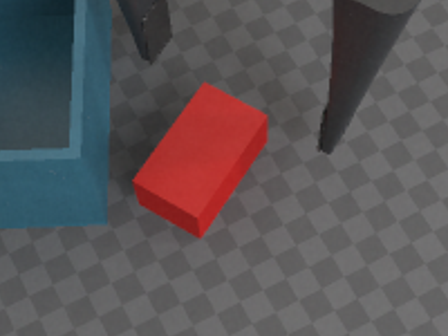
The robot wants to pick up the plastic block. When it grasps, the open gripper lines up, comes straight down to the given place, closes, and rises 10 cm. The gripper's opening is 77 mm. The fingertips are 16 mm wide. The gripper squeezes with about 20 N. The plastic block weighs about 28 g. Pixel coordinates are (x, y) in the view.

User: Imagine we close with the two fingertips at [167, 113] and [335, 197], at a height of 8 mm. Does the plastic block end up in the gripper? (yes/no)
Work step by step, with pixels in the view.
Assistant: Way in: clear.
The fingers overlap it by 13 mm from their tips.
Width at the pads: 31 mm
Once gripped, the pads press on it about 5° from head-on.
Weight: about 28 g
Center of mass: [202, 160], 12 mm horizontally from the middle of where it's gripped
The pads can hold that.
Answer: yes
